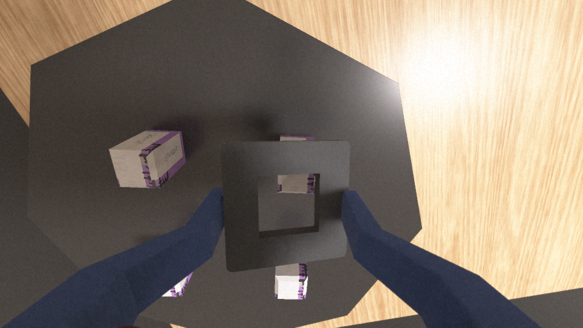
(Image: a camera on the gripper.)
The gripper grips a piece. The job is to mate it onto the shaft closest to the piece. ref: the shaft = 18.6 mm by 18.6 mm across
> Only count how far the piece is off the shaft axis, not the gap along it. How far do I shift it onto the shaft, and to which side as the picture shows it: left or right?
5.3 mm to the right
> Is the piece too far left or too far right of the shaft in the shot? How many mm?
Left, 5.3 mm
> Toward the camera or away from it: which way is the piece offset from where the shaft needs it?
Away
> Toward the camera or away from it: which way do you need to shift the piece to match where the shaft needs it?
Toward
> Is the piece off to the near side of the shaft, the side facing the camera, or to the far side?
far
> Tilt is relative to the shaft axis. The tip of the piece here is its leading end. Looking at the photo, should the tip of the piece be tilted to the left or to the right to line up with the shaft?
To the right.
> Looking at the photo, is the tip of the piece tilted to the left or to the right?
To the left.
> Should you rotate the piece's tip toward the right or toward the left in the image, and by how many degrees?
Toward the right, 13°
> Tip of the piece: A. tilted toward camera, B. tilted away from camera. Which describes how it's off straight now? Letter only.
B
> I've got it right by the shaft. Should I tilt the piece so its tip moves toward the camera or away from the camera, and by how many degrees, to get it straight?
Tip toward the camera, 15°
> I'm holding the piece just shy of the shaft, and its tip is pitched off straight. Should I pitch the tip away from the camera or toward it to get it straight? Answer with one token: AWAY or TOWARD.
TOWARD
